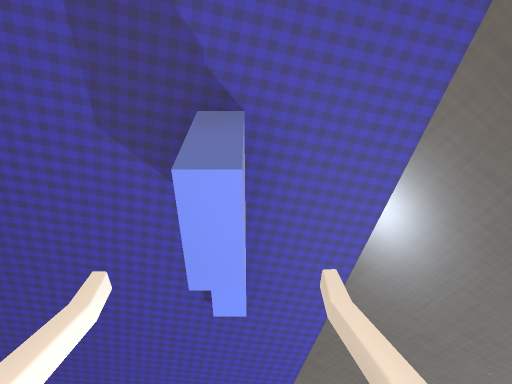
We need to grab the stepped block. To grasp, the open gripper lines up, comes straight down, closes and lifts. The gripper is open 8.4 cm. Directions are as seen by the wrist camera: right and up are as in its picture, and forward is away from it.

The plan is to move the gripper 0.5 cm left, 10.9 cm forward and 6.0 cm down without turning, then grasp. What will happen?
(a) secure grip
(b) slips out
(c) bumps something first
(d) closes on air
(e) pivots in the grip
d
